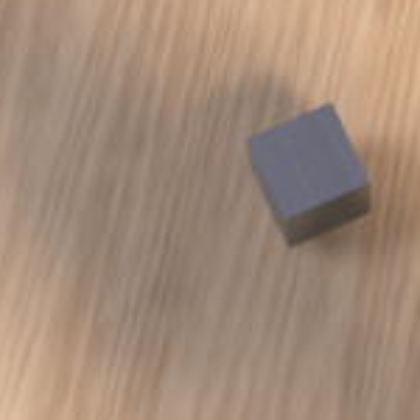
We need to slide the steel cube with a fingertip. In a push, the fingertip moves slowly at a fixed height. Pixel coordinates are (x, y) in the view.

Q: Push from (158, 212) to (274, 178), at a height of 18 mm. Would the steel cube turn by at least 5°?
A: No.
